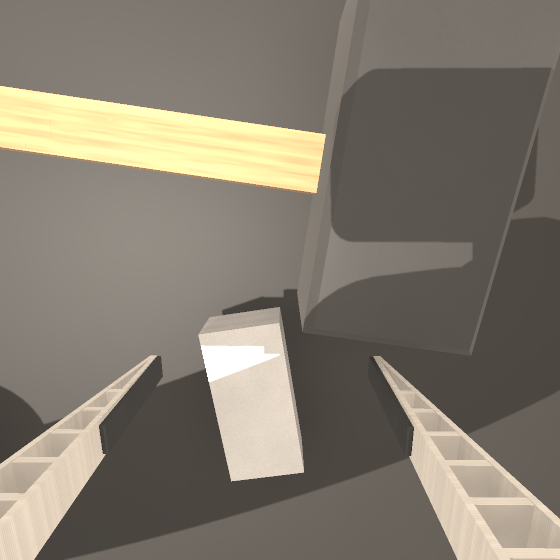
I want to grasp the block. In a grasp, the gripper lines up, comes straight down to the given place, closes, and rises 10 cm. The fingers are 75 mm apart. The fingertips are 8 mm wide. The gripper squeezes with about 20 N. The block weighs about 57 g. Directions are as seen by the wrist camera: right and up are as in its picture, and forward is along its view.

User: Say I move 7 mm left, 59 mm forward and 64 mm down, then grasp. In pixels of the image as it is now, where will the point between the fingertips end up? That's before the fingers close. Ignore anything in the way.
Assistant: [257, 456]

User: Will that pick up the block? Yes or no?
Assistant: No

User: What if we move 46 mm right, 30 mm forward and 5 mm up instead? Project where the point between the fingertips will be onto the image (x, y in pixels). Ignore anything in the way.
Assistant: [369, 339]

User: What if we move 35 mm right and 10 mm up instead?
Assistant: [361, 338]

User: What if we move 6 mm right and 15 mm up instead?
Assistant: [281, 325]

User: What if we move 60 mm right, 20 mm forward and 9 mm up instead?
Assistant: [408, 331]

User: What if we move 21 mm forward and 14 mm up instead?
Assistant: [267, 321]

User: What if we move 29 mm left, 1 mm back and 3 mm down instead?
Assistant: [184, 374]

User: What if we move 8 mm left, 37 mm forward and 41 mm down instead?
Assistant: [250, 432]
